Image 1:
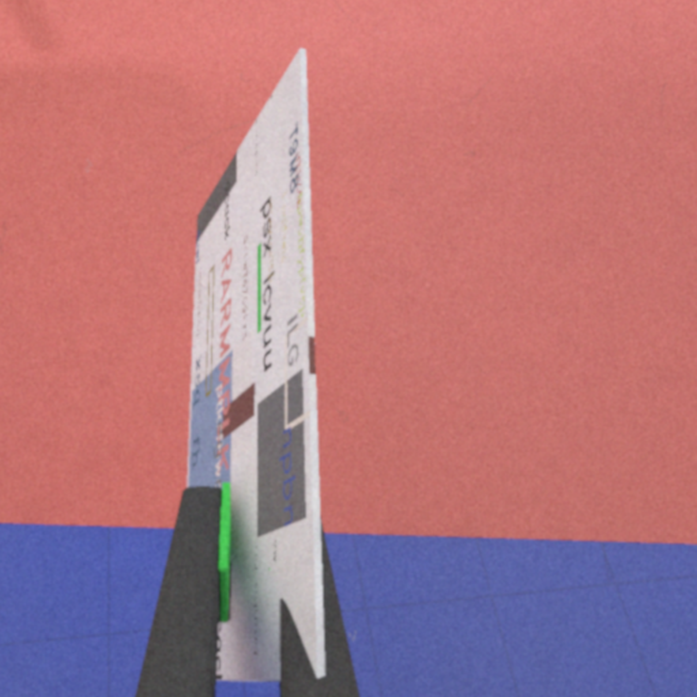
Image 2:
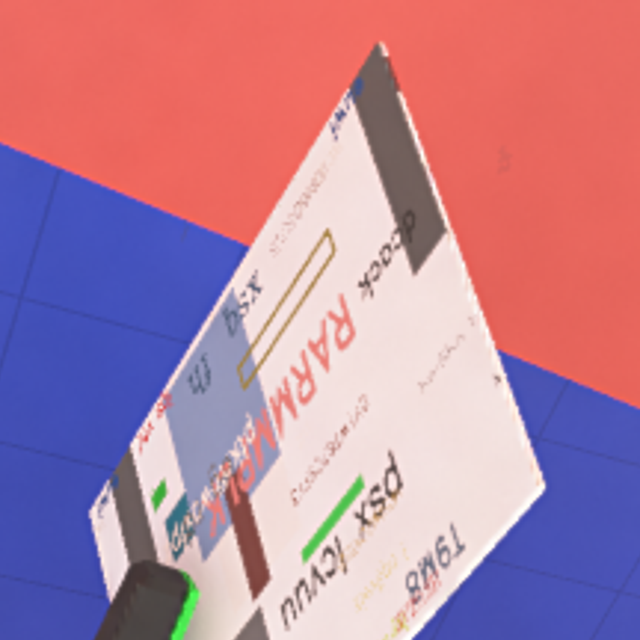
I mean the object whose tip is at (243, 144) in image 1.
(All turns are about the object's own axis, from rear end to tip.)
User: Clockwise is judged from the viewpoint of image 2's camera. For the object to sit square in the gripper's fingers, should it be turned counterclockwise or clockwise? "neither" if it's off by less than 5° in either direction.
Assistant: Clockwise

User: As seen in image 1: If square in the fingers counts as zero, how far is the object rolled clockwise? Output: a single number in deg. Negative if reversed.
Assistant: +20

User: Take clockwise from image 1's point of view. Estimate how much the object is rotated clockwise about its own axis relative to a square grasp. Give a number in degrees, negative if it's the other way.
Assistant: +20
